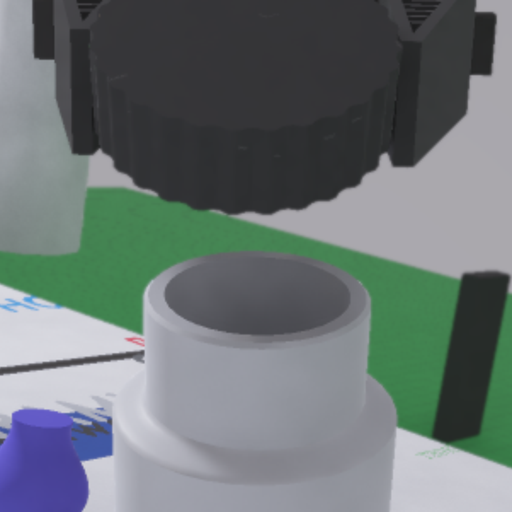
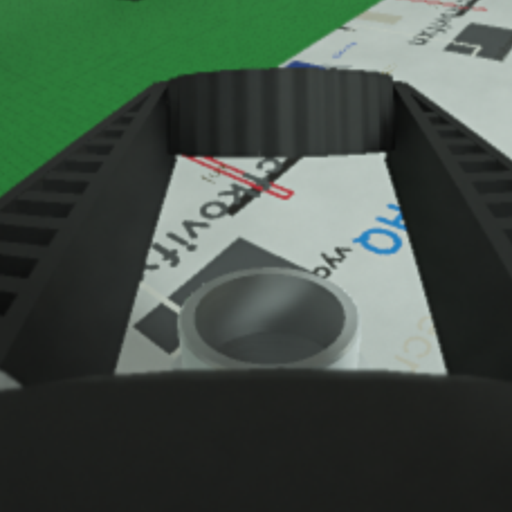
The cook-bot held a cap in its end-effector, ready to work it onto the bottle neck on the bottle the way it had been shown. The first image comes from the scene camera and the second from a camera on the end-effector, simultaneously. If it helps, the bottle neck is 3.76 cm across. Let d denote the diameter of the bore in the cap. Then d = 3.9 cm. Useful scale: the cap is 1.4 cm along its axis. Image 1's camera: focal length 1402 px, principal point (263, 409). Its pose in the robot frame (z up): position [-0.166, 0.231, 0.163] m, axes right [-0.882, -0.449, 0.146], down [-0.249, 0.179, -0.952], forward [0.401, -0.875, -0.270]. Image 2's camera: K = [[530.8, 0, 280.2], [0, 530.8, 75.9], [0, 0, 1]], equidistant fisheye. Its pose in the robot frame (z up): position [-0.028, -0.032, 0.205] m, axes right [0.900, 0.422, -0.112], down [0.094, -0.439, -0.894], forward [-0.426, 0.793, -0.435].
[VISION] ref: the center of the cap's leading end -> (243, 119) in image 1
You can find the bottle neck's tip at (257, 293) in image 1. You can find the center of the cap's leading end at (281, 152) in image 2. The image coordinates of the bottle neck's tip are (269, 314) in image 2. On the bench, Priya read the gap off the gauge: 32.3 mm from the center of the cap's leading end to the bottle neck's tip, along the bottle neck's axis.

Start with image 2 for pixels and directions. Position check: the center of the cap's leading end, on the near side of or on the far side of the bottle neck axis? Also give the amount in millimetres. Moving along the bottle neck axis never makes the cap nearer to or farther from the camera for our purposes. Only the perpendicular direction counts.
9.4 mm to the far side
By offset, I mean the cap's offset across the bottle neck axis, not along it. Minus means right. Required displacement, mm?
2.4 mm
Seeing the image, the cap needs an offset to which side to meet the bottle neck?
The left
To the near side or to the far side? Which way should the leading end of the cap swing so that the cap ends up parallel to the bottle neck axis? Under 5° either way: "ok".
far side
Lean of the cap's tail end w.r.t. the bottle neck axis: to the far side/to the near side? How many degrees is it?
18.1° to the far side
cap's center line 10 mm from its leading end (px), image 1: (245, 61)
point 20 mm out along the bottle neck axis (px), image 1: (260, 177)
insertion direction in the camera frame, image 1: [-0.02, 0.87, 0.49]
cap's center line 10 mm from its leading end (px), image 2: (280, 101)
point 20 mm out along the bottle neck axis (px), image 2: (268, 230)
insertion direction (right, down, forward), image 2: [0.00, 0.98, 0.21]
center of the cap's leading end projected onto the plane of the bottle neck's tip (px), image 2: (281, 288)
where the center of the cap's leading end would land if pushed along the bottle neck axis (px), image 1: (240, 317)
